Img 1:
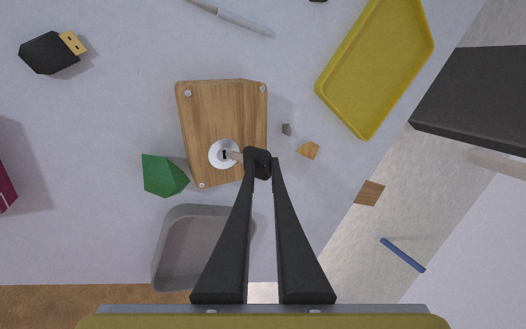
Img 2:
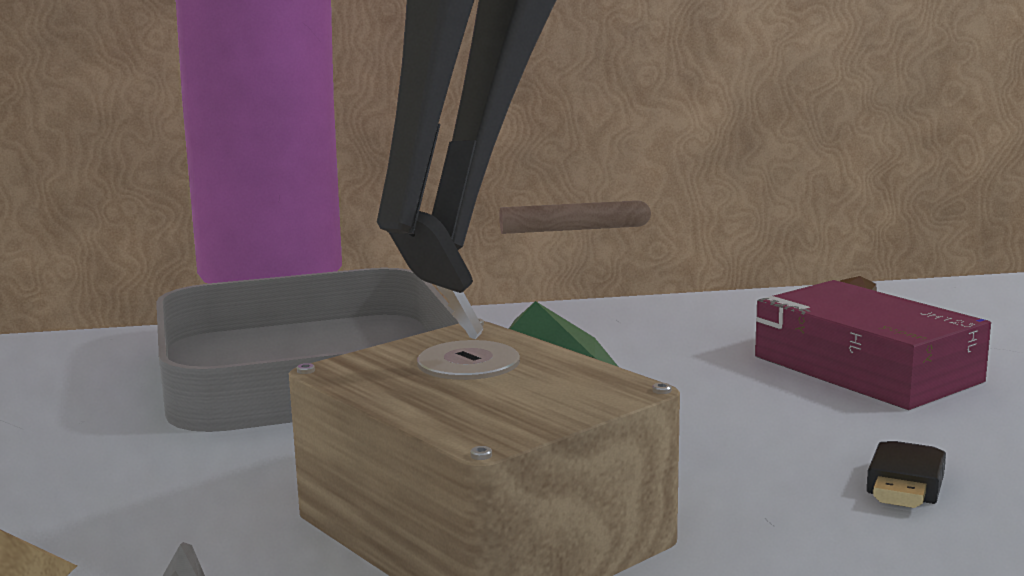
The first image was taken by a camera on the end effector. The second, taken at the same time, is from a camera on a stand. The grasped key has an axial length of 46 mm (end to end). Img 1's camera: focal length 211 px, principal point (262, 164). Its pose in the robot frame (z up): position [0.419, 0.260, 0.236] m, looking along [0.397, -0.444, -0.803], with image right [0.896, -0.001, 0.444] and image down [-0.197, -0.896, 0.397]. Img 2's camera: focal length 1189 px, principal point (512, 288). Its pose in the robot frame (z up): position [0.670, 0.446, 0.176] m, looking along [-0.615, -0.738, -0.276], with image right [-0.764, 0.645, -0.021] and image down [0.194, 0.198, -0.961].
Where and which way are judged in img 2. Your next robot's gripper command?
Tilt the grasped key's rear end 23° right and 19° to the far side, pivoting on its tip. Move the grasped key 2 mm left and 3 mm to the far side. Then guide it straight in.
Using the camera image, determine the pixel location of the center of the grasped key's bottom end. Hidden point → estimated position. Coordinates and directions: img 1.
(226, 153)
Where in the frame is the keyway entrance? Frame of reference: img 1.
(224, 154)
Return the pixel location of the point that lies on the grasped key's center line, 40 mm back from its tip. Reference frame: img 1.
(263, 165)
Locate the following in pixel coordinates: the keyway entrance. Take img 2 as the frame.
(468, 356)
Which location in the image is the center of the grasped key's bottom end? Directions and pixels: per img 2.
(475, 335)
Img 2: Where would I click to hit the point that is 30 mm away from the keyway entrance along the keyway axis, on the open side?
(465, 258)
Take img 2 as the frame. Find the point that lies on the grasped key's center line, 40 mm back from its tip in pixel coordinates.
(416, 230)
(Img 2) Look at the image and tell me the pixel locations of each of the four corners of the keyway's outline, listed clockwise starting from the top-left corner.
(454, 353), (463, 351), (482, 358), (473, 360)
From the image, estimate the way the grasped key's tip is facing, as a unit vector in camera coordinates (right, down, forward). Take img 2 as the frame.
[0.39, 0.74, 0.54]
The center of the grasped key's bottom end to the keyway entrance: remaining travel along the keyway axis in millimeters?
7 mm
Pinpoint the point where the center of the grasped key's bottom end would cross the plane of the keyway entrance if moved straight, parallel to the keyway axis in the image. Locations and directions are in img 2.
(476, 358)
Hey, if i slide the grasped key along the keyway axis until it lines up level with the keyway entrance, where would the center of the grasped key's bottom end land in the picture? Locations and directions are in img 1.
(224, 151)
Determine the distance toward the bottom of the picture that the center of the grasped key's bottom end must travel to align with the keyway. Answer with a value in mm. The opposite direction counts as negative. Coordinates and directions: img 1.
4
